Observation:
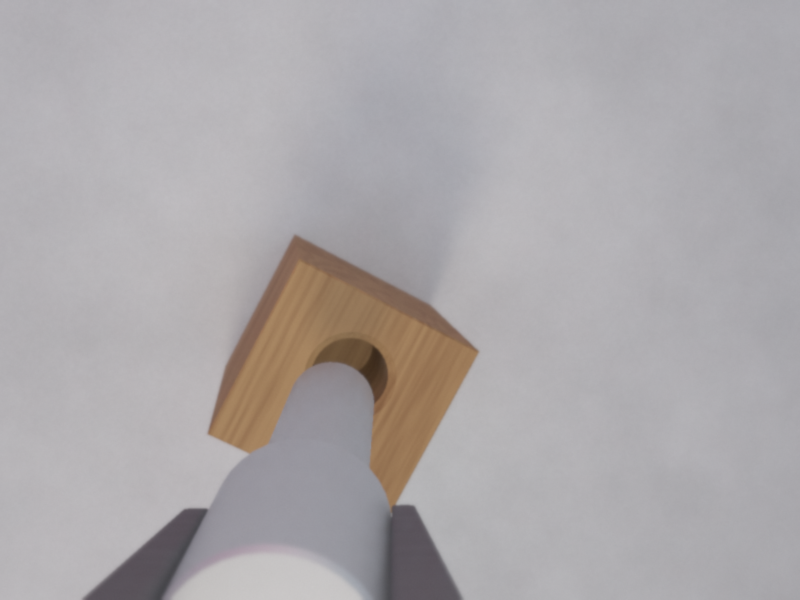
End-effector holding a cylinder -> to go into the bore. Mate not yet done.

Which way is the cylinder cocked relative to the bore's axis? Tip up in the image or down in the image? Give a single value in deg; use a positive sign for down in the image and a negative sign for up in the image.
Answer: 0
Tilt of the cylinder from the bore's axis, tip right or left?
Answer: right
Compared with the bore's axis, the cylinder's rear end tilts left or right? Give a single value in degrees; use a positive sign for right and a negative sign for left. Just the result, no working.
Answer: -7
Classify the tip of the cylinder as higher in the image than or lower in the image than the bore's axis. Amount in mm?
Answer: 0 mm
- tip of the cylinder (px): [331, 403]
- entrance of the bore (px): [350, 377]
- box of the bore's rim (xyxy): [311, 339, 388, 415]
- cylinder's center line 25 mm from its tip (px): [319, 454]
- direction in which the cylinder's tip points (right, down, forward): [-0.01, -0.16, 0.99]
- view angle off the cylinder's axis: 17°
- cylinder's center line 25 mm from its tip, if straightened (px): [342, 452]
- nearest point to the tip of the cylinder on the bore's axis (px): [357, 400]
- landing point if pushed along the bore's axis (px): [326, 380]
